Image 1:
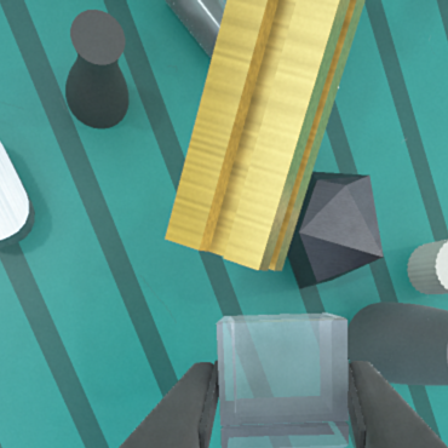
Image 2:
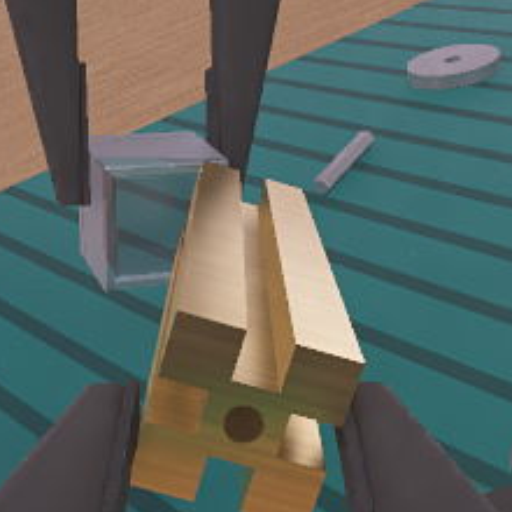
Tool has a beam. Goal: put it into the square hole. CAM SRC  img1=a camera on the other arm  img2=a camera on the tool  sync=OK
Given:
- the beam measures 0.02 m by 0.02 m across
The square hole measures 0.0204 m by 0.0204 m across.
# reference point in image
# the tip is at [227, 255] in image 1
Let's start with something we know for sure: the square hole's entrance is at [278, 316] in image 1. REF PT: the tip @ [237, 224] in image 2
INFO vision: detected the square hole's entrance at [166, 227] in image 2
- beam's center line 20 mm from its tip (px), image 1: [254, 160]
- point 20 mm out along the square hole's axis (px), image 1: [276, 224]
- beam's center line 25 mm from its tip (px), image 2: [238, 252]
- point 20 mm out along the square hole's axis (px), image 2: [194, 259]
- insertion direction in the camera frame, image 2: [-0.32, -0.43, 0.84]
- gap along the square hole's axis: 13.3 mm
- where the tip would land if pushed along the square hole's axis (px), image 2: [217, 204]
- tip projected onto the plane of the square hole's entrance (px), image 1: [229, 319]
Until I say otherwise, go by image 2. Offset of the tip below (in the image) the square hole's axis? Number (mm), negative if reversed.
-3.7
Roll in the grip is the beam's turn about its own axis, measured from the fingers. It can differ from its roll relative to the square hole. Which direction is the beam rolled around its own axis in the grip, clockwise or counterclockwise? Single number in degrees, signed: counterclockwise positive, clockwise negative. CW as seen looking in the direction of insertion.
-16.8
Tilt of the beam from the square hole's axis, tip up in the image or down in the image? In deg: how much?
down, 7.1°
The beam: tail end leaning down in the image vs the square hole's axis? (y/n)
no
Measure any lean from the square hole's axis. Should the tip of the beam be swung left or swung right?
It should be swung left.
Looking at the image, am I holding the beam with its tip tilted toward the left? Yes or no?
No
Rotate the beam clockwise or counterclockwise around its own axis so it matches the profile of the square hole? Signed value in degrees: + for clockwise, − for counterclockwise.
-15.8
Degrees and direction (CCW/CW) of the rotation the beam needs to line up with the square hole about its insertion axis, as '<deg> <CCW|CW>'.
15.8 CCW
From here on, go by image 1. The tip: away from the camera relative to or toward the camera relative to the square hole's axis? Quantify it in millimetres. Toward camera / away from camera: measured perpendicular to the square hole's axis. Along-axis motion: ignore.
toward, 4.1 mm
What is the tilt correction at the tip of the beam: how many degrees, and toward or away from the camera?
6.8° toward the camera
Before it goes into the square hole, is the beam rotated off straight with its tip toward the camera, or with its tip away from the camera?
It's rotated with its tip away from the camera.
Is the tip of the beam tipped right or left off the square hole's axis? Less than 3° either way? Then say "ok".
left
